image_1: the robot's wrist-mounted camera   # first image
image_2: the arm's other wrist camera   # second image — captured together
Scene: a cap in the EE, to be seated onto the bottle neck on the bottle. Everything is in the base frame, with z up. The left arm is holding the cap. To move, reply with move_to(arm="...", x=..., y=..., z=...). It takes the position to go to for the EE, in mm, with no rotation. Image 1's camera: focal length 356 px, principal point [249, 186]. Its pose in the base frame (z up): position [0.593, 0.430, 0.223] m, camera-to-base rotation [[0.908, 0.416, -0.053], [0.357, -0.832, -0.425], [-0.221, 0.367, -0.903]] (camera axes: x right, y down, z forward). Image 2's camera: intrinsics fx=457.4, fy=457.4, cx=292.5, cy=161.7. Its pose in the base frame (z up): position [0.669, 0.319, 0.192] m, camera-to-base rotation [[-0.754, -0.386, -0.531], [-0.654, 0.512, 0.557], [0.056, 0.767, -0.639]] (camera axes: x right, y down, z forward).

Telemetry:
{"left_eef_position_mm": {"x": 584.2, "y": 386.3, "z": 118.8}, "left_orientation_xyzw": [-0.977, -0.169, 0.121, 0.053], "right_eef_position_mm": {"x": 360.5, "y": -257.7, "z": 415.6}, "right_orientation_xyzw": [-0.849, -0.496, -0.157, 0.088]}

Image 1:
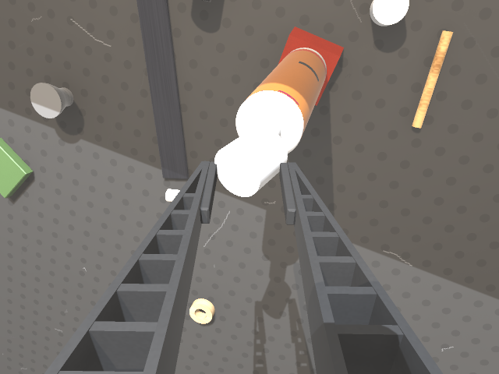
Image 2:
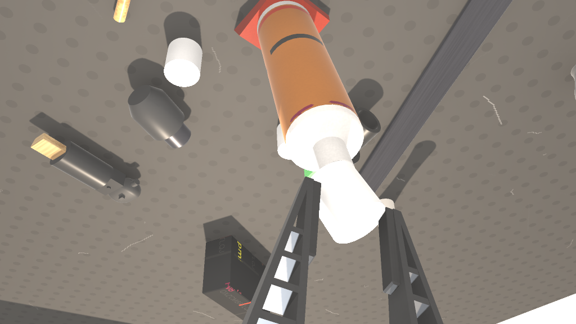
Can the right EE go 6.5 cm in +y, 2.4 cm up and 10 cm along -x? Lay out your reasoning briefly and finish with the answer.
Now at {"x": 360.5, "y": -257.7, "z": 415.6}
Move by {"x": -100.0, "y": 65.0, "z": 24.0}
x: 360.5 - 100.0 = 260.5
y: -257.7 + 65.0 = -192.7
z: 415.6 + 24.0 = 439.6
Answer: move_to(arm="right", x=260.5, y=-192.7, z=439.6)
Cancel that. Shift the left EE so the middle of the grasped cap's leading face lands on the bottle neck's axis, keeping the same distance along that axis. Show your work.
Now at {"x": 584.2, "y": 386.3, "z": 118.8}
Move by {"x": -3.7, "y": -1.2, "z": -0.2}
x: 584.2 - 3.7 = 580.5
y: 386.3 - 1.2 = 385.1
z: 118.8 - 0.2 = 118.6
Answer: move_to(arm="left", x=580.5, y=385.1, z=118.6)
